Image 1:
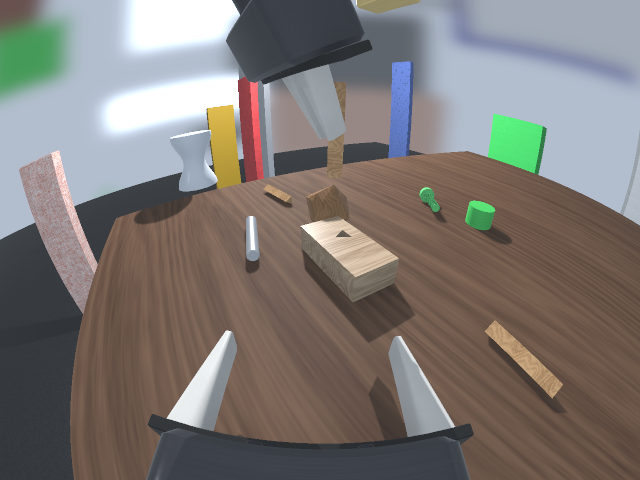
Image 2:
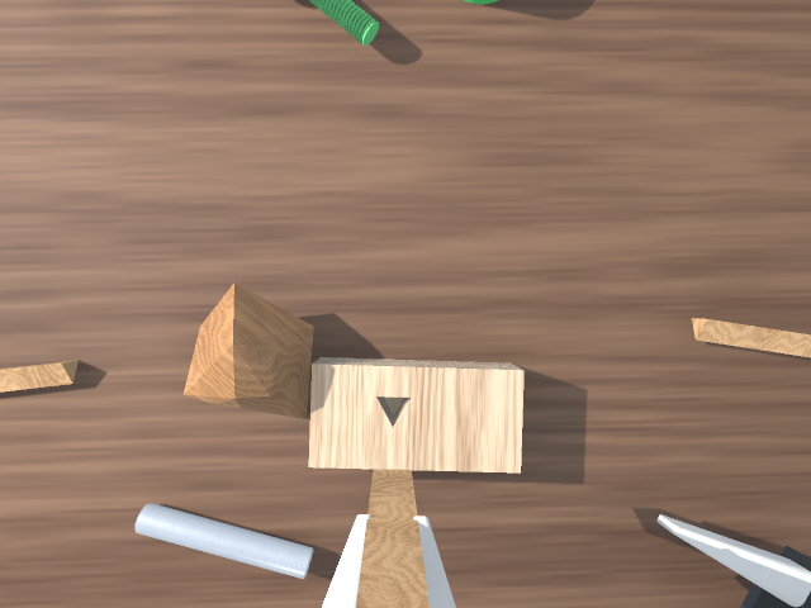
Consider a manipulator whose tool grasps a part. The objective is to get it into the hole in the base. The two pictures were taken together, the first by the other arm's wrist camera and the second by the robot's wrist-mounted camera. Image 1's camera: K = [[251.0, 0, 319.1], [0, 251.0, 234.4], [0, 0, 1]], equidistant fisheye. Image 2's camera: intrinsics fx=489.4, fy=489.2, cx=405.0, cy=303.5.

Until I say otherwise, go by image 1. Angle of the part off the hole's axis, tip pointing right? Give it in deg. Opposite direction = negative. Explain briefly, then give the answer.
Tip at x=334, y=176
50 mm back along its center line: x=336, y=114
If it were straight, that would be at x=334, y=114
The difference has a component of 2.4 px right
At about 1.34 px/mm, that's 2.4 / 1.34 = 1.8 mm
Its back end leans asin(1.8 / 50) = 2° that way, so its tip points left
=> -2
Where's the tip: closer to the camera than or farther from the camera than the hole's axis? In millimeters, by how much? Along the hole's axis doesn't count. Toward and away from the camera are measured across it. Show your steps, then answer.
Image 1: tip at x=334, y=176, hole at x=343, y=234
Image 2: tip at x=392, y=480, hole at x=393, y=407
Let g be the gap along the axis, d the offset away from image 1's camera, and s the offset to the right in image 1
s ≈ -8.9 mm
In image 1 it looks 45.8 mm out along the axis: 0.87 g + 0.49 d + 0.01 s = 45.8
In image 2 it looks -0.1 mm across the axis (right is positive): -0.83 d + 0.57 s = -0.1
Solving: g = 56.1 mm, d = -6.0 mm
=> 6.0 mm closer
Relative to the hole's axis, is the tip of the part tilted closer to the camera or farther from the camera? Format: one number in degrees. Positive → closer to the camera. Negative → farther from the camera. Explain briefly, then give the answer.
If it were straight, the part would be seen about 74° from end-on
It's seen about 74° from end-on
Its back end leans 74 - 74 = 0°
=> 0
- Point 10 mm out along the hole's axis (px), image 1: x=343, y=224
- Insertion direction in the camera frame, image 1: [0.01, 0.87, 0.50]
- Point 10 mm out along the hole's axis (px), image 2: x=393, y=412
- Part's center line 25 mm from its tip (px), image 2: x=392, y=511
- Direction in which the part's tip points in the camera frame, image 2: [-0.03, 0.04, 1.00]
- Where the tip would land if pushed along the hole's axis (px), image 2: x=393, y=432
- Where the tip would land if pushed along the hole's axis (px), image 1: x=333, y=237
